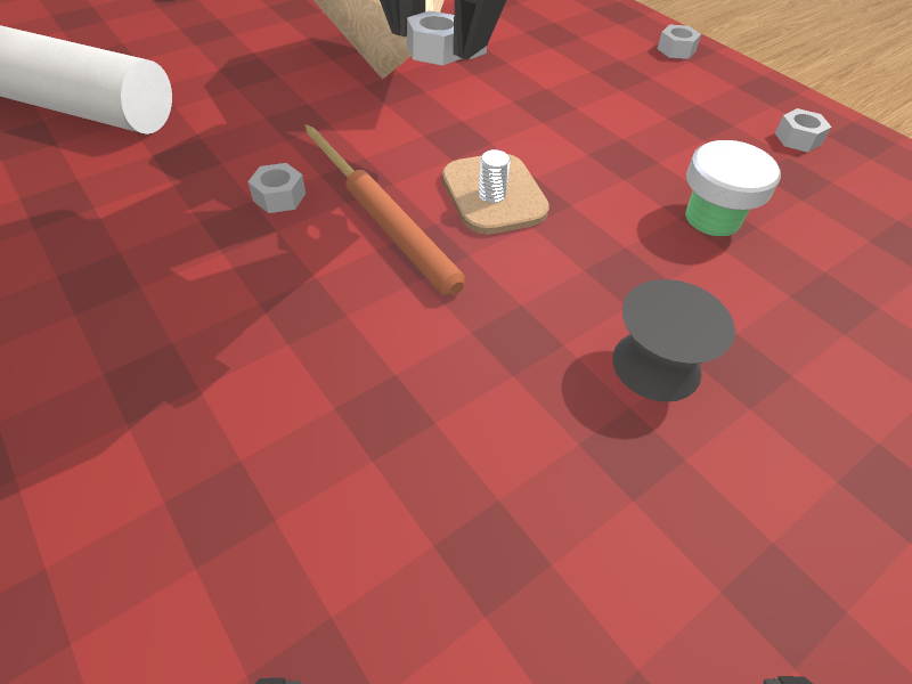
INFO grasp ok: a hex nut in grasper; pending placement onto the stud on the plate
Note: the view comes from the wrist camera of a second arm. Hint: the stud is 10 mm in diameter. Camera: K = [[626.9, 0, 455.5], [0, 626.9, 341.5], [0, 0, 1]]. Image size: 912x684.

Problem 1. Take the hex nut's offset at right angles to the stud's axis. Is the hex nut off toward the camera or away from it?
away
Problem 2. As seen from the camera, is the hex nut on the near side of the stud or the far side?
far
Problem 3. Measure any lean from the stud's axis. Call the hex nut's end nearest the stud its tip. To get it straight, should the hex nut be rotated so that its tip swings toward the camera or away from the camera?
Away from the camera
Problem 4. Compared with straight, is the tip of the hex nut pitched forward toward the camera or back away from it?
The tip is pitched forward toward the camera.
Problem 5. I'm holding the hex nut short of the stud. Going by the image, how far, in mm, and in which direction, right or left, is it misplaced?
20.7 mm, left
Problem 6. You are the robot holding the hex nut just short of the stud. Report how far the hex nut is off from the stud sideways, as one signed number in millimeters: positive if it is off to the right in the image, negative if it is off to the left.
-20.7 mm
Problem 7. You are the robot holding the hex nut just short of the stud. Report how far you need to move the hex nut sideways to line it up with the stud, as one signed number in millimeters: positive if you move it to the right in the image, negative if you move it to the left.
+20.7 mm
